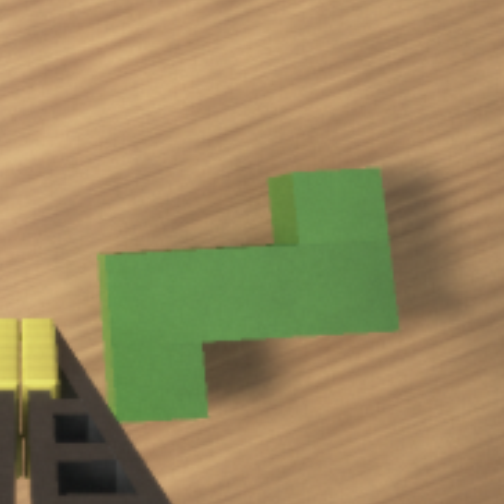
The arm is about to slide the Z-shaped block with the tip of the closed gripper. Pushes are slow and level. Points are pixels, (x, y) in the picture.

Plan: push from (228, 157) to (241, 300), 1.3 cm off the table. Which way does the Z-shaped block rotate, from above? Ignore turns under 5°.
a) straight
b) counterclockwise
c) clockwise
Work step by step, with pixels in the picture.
In the picture, it goes mostly down.
The center of mass is at (239, 290).
The push's line passes through the center of mass.
Pushing down, through the center of mass, slides it with almost no turn.
Answer: a
